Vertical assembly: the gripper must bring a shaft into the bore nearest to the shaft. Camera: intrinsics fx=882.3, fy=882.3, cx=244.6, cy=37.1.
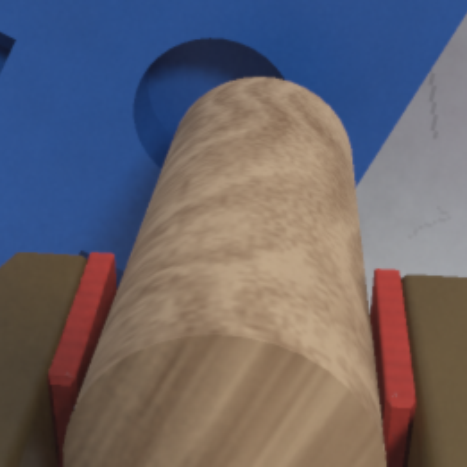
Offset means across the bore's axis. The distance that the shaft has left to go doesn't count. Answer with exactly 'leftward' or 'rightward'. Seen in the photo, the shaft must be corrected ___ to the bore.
leftward
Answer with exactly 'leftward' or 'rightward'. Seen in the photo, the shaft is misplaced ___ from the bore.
rightward
